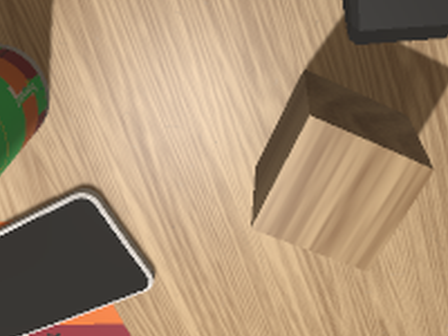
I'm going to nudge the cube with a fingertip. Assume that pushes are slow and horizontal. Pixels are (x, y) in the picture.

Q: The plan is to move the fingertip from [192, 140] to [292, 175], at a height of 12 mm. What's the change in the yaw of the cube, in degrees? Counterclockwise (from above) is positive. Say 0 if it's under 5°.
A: 34
